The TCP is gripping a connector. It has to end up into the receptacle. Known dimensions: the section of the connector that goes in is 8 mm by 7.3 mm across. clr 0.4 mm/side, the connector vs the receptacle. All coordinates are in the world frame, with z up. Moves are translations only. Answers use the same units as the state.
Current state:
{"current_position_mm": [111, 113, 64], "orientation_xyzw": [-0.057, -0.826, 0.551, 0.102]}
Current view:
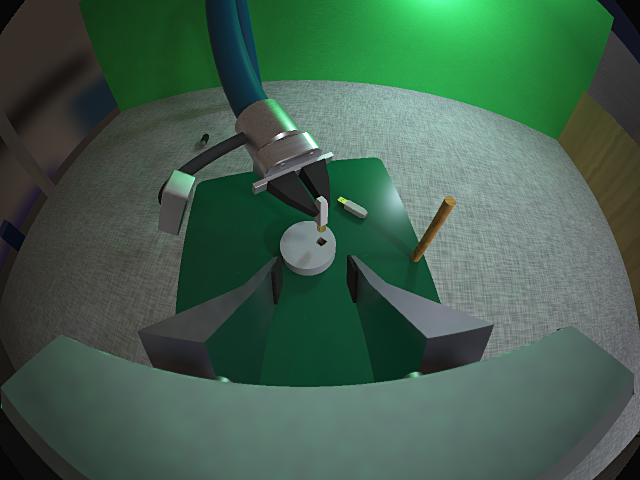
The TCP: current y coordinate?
113
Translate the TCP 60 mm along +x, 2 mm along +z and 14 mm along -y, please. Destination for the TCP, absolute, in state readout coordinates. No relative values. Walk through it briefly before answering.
Now at [111, 113, 64]
Move by [60, -14, 2]
x: 111 + 60 = 171
y: 113 - 14 = 99
z: 64 + 2 = 66
Answer: [171, 99, 66]
